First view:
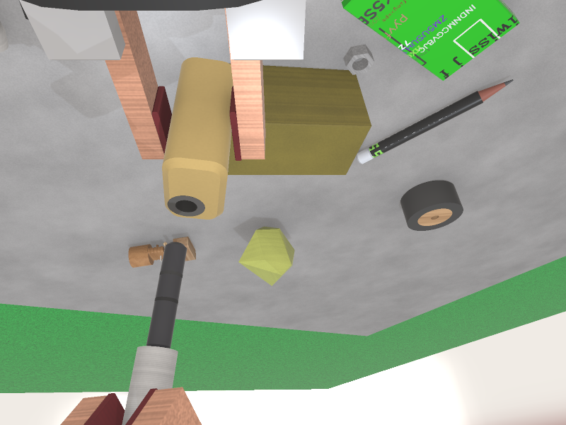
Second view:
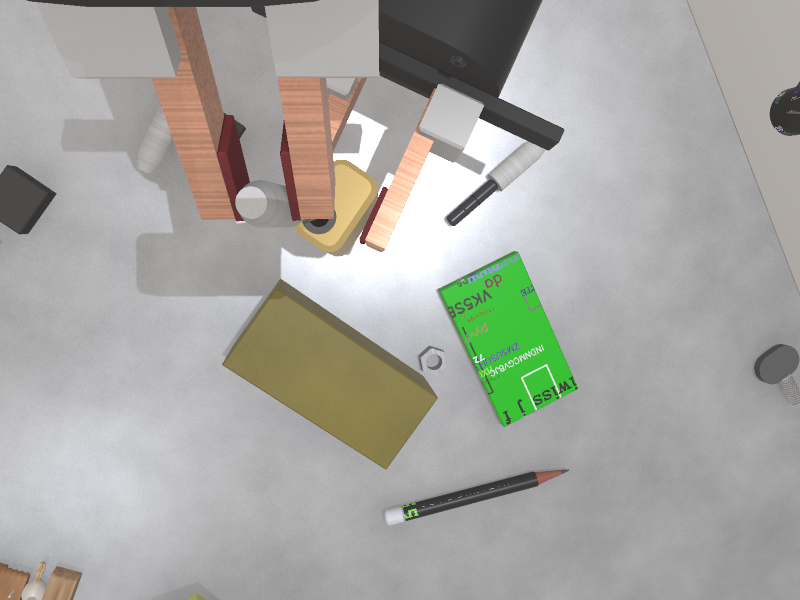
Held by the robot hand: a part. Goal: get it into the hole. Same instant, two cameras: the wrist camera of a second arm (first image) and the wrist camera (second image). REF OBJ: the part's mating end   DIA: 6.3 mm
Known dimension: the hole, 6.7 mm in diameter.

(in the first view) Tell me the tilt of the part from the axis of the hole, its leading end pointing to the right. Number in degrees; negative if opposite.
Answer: 1
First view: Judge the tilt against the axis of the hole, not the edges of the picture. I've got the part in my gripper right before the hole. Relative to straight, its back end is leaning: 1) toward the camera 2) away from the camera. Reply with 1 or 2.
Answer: 2
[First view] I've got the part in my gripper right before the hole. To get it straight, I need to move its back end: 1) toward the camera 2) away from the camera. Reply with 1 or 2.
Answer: 1
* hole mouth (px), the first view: [186, 206]
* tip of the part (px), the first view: [176, 244]
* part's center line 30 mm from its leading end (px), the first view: [157, 350]
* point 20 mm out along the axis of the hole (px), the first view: [177, 264]
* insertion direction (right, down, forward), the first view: [0.01, -0.84, 0.55]
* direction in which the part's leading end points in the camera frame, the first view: [0.06, -0.89, 0.45]
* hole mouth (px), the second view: [318, 216]
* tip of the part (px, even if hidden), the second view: [311, 210]
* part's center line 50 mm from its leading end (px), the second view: [266, 204]
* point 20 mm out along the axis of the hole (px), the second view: [312, 210]
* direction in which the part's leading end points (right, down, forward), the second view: [0.07, -0.11, 0.99]
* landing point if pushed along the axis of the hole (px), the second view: [315, 214]
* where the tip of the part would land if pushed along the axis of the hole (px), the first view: [182, 206]
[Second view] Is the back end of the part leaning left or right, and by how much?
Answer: Left, 6°
